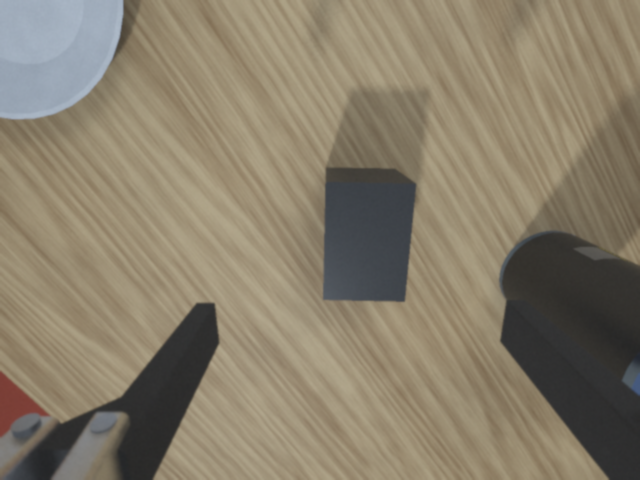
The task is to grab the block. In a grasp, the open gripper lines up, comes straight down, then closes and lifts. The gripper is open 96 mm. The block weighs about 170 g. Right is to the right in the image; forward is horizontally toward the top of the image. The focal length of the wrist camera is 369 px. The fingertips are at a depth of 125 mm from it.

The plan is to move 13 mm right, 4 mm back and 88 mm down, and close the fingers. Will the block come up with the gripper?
Yes.
